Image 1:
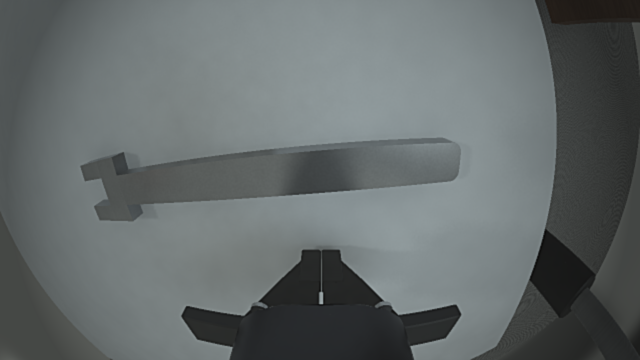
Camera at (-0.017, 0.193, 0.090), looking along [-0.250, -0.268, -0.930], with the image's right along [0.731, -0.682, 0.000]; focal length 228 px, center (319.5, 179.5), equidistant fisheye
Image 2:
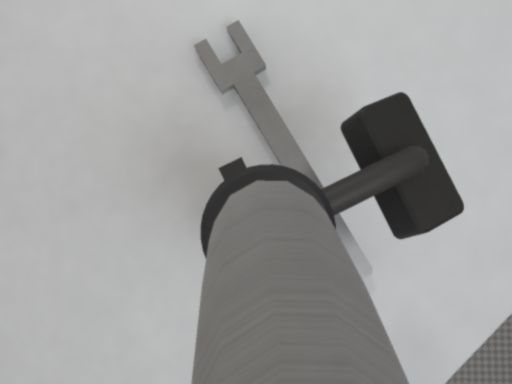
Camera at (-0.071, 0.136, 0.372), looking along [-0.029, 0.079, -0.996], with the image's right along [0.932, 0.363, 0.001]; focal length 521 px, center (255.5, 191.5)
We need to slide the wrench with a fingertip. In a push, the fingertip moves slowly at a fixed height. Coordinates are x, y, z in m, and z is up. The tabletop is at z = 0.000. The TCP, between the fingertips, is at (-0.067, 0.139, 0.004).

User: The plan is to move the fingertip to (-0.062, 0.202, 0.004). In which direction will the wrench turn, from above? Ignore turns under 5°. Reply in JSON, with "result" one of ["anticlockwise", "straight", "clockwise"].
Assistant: {"result": "anticlockwise"}

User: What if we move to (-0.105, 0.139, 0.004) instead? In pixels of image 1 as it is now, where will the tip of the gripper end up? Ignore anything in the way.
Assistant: (270, 288)

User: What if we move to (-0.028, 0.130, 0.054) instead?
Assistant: (440, 303)
